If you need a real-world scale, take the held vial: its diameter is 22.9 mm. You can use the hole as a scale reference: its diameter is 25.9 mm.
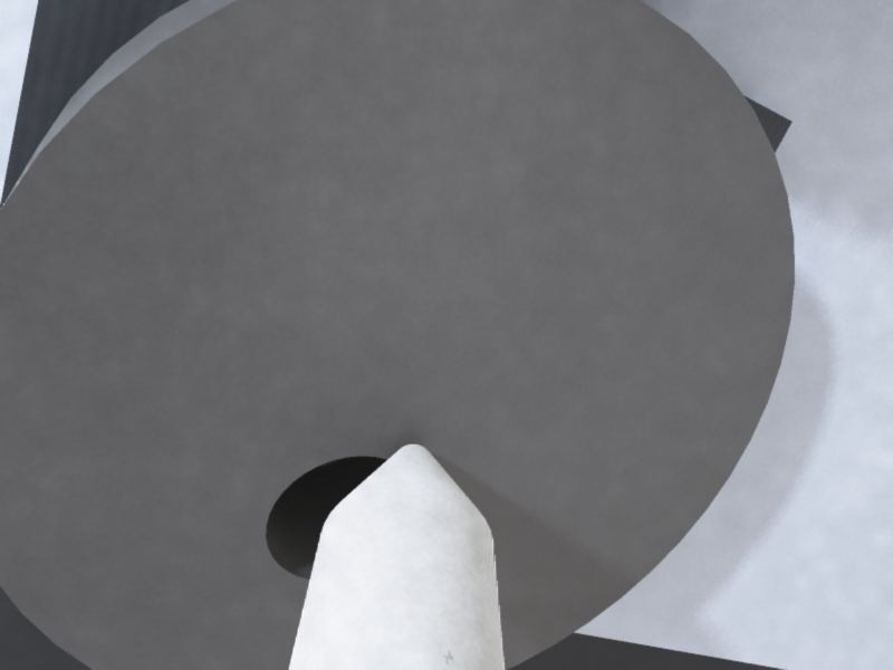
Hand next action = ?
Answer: Tilt the held vial's rear end 18 degrees right and 9 degrees farther from the camera, pivoting on its tip. Shift the held vial 13.4 mm left and 8.3 mm farther from the camera. Then guide it straight in.
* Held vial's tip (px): (413, 459)
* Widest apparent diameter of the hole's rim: 163 px
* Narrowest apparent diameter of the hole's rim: 116 px
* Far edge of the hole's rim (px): (369, 571)
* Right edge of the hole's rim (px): (419, 488)
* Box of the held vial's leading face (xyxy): [395, 444, 431, 474]
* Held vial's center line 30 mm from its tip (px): (402, 606)
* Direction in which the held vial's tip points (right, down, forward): [0.00, -0.42, 0.91]
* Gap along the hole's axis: 2.0 mm
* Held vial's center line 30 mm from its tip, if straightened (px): (486, 606)
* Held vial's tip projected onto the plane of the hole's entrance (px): (409, 451)
